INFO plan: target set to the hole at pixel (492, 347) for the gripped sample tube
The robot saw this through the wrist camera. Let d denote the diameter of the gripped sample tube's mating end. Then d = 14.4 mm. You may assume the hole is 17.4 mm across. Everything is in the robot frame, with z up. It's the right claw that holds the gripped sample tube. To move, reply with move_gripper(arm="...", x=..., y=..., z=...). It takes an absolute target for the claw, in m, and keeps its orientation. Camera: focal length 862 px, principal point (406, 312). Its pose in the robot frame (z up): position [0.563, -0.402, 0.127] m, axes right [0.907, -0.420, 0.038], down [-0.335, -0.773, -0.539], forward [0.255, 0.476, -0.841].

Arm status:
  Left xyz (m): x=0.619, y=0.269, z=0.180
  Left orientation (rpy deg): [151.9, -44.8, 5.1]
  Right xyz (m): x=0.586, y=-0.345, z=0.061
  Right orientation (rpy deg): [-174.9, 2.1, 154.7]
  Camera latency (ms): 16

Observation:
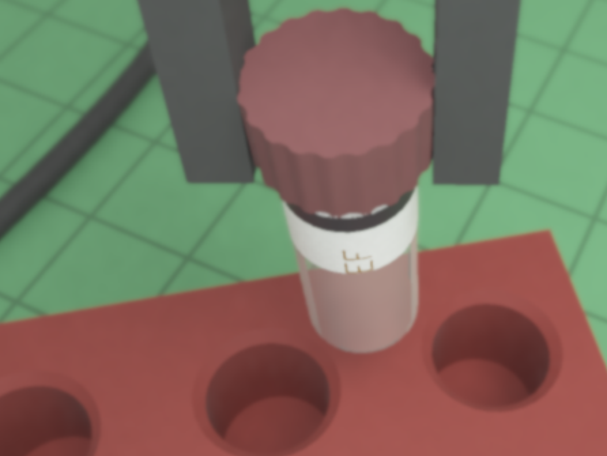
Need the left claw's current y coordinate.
0.269
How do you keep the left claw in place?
move_gripper(arm="left", x=0.619, y=0.269, z=0.180)
